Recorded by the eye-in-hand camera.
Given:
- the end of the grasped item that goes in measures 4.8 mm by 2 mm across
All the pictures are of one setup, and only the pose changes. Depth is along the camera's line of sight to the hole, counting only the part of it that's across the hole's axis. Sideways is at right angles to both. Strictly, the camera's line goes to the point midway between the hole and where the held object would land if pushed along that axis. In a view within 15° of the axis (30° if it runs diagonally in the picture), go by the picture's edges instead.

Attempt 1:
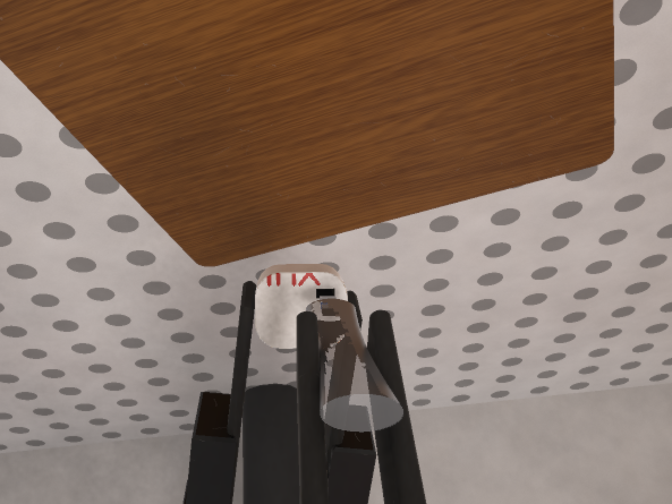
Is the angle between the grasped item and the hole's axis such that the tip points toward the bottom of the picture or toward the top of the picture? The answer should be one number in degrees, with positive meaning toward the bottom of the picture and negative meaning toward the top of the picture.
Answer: 0
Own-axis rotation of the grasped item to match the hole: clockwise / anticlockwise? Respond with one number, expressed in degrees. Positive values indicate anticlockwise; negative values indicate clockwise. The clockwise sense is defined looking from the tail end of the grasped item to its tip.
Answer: 0
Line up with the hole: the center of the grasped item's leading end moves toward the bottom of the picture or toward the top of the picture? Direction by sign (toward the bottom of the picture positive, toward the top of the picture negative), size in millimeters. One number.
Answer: 0
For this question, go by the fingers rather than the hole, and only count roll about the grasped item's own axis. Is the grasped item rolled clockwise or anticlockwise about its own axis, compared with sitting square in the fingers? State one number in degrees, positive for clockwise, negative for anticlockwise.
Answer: 0
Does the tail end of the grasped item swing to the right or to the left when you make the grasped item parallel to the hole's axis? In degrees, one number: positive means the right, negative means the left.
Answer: 0
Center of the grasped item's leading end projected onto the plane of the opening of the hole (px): (325, 293)

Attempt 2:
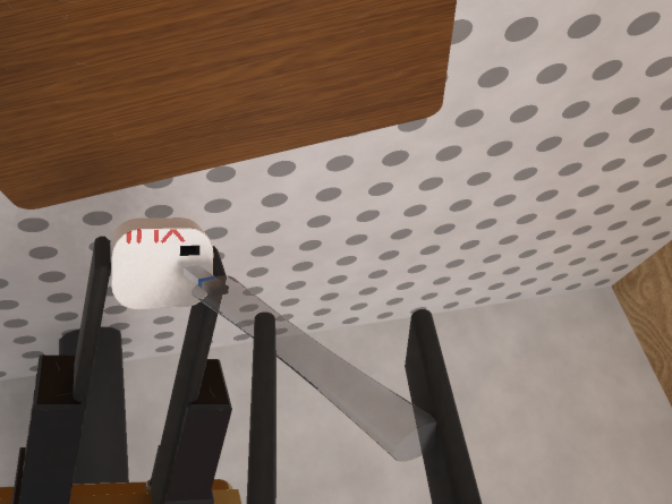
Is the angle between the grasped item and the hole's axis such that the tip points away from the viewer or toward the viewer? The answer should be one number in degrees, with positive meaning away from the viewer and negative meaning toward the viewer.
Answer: -16
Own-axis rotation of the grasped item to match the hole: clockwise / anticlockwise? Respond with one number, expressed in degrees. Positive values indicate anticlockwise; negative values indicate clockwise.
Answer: -1
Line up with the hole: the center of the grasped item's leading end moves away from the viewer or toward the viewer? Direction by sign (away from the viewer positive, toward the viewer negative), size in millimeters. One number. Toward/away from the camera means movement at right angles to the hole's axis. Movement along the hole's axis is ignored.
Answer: -3
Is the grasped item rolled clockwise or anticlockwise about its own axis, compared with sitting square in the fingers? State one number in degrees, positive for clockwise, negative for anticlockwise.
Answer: +7
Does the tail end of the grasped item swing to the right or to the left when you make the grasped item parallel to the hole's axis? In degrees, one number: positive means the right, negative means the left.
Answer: -14
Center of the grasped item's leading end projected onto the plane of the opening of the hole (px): (187, 262)

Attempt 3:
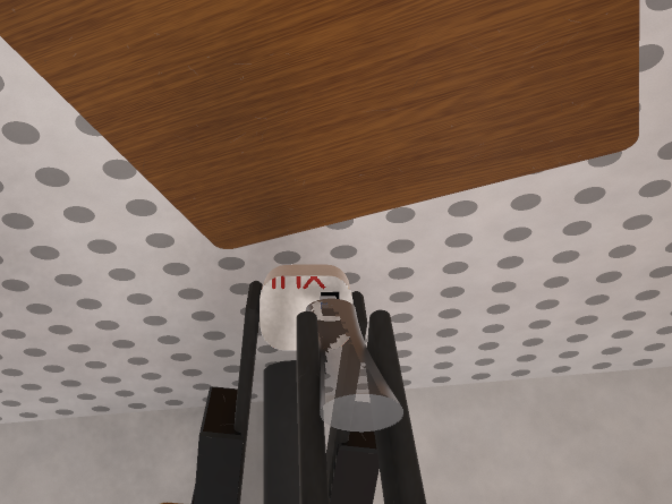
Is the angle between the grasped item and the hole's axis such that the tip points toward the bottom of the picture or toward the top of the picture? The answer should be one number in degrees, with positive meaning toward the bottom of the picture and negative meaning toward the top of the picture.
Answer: +3
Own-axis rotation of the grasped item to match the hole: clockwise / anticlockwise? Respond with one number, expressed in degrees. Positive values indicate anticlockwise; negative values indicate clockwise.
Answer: 0
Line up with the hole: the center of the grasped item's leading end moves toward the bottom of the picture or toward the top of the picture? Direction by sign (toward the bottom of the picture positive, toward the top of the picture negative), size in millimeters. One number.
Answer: +1
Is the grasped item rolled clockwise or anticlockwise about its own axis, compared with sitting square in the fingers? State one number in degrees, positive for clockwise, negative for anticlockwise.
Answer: 0
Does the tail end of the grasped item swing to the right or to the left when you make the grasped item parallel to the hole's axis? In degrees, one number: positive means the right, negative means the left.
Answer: -2
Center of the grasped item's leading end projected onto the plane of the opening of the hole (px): (326, 292)

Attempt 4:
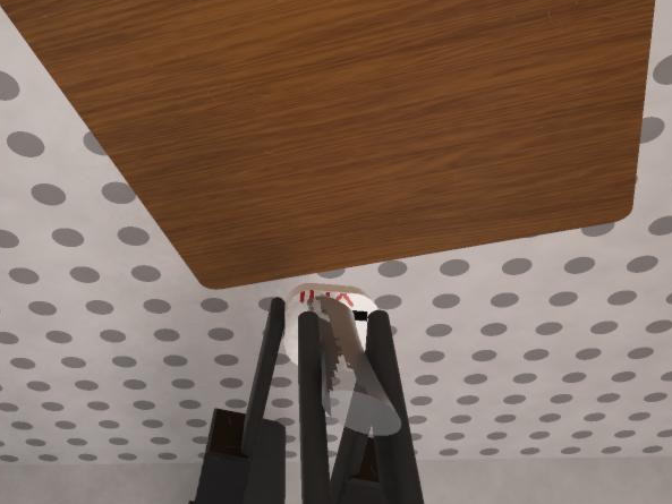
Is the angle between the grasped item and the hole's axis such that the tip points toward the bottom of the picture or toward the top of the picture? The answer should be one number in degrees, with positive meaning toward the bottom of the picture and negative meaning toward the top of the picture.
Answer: -3
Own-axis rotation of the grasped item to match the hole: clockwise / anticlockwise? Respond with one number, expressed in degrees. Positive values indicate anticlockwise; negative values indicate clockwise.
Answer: +15
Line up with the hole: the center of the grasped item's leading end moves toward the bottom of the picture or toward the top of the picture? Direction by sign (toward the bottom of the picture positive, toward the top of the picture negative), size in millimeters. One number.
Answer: +6
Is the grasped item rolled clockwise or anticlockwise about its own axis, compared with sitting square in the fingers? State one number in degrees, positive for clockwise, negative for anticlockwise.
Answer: +21
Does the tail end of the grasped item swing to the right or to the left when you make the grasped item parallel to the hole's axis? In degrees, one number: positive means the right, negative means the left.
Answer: +1
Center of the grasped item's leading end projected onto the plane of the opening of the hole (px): (326, 296)

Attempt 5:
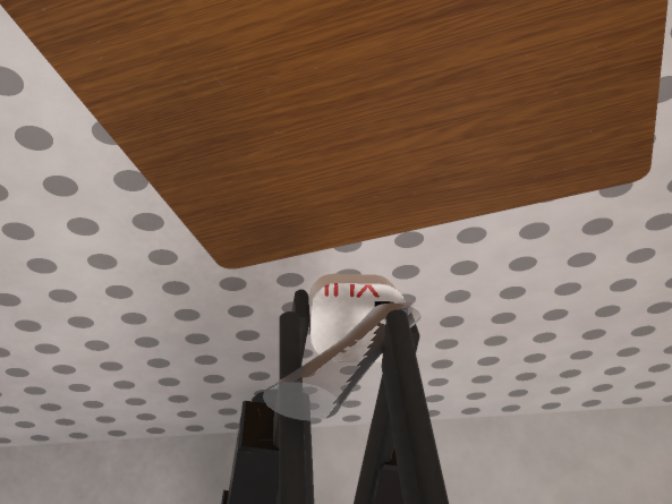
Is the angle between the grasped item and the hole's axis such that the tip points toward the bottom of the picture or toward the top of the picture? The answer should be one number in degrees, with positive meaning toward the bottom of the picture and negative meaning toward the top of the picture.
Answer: +1
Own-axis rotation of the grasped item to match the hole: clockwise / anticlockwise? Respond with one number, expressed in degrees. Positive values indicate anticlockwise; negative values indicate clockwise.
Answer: -2
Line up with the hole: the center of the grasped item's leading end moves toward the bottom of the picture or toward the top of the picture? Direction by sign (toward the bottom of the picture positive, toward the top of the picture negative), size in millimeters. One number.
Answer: +1
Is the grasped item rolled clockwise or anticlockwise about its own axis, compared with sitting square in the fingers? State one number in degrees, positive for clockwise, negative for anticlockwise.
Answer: 0
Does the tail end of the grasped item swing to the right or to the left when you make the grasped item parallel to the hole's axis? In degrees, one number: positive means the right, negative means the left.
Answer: +22
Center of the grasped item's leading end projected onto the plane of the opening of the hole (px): (402, 301)

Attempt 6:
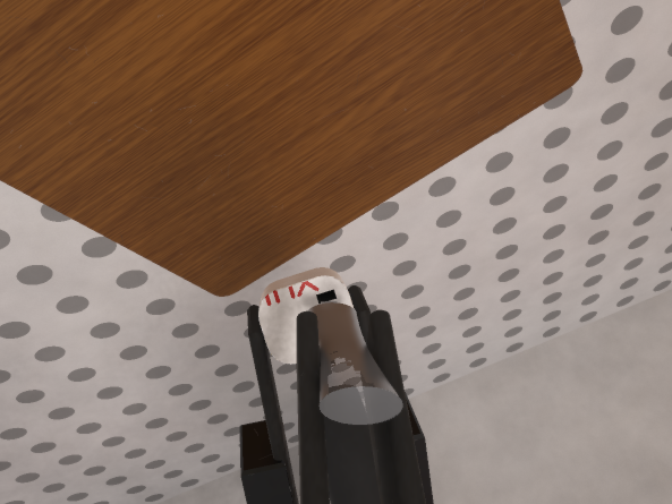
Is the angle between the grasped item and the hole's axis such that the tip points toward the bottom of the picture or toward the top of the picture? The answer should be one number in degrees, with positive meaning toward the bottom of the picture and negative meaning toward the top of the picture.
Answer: +2
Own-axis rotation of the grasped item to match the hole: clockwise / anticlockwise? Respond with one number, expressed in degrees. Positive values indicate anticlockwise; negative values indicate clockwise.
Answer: +17
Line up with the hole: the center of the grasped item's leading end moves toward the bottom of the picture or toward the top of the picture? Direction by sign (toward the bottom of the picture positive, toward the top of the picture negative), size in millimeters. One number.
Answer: -1
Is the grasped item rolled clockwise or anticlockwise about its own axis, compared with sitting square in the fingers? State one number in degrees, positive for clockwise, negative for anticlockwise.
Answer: 0
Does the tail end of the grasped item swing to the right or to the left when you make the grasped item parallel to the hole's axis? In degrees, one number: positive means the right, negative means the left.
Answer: 0
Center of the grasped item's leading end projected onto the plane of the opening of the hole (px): (327, 300)

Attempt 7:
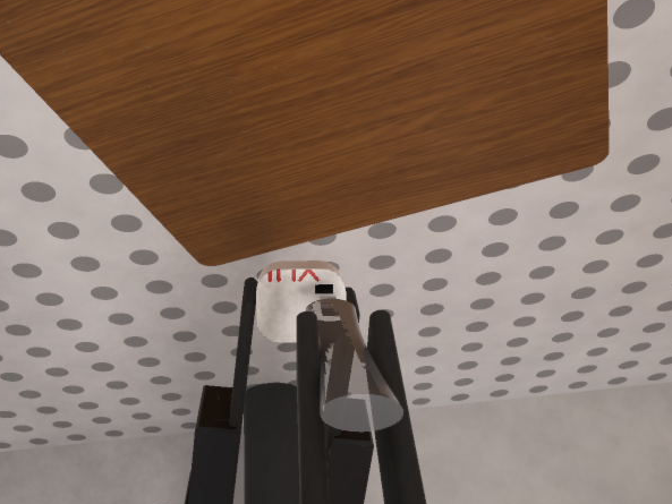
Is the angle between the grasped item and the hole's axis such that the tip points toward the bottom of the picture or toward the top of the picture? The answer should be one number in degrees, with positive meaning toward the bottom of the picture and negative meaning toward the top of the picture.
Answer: 0
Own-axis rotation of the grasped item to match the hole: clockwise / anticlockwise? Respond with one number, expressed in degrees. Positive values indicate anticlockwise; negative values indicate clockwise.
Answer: 0
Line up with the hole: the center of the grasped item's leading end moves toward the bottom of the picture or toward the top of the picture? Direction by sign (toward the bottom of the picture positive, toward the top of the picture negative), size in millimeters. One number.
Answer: 0
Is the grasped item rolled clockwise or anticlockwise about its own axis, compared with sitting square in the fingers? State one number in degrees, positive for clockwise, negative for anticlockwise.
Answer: 0
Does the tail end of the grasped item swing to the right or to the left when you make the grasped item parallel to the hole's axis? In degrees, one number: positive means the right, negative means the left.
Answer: 0
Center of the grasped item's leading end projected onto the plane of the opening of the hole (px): (324, 289)

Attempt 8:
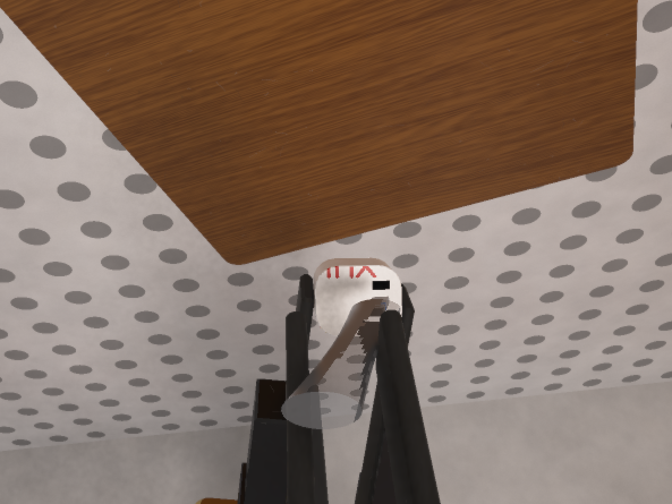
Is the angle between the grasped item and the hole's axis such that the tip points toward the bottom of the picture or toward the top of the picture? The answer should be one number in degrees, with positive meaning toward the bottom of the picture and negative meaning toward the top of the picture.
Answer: 0
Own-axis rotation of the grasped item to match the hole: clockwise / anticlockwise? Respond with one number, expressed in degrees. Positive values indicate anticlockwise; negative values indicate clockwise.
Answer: -5
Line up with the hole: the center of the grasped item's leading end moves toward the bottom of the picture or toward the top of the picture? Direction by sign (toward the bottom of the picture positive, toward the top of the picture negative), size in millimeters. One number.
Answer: 0
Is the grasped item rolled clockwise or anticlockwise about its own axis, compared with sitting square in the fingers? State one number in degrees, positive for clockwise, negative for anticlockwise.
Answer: -5
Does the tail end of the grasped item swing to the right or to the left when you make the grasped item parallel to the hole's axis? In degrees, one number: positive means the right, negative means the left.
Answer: +15
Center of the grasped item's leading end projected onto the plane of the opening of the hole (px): (370, 283)
